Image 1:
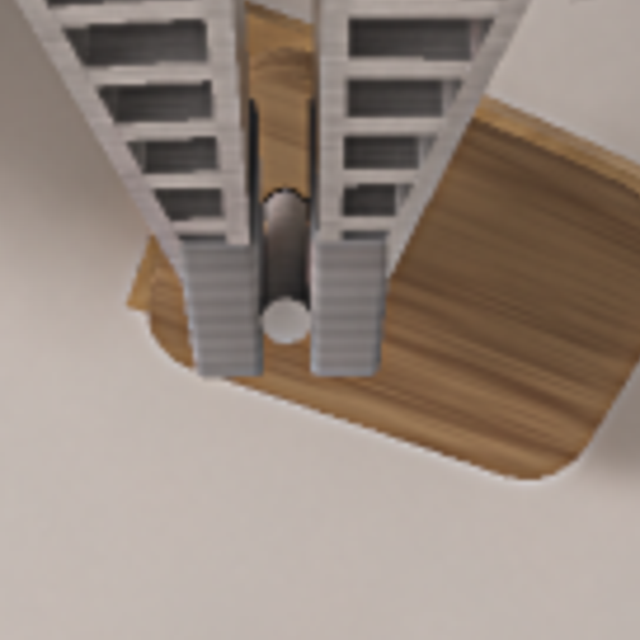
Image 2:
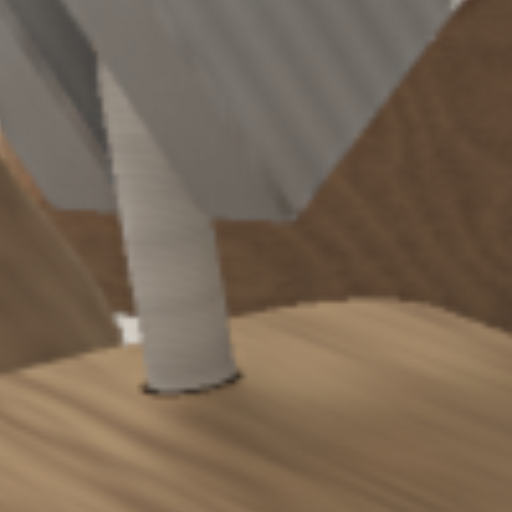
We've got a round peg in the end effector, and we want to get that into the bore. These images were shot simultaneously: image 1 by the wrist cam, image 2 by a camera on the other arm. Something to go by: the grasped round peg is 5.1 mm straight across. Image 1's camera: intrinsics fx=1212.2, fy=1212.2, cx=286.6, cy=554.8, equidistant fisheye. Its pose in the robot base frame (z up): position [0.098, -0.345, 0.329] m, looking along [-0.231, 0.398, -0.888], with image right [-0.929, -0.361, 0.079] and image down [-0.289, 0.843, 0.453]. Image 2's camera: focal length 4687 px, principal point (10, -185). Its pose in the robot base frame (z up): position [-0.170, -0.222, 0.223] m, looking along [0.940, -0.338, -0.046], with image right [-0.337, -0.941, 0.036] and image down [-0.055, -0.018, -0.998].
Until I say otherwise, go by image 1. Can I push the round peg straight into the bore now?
Yes. It's lined up and straight, so guide it straight in.
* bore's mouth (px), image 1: (285, 209)
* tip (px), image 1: (286, 210)
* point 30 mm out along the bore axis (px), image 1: (285, 317)
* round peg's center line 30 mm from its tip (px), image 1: (286, 318)
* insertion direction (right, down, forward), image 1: [0.00, -0.62, 0.79]
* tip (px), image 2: (192, 378)
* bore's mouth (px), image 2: (192, 380)
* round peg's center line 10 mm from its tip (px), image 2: (164, 208)
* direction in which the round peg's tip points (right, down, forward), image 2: [0.16, 0.98, 0.11]
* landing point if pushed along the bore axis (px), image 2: (192, 380)
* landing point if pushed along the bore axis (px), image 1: (286, 209)
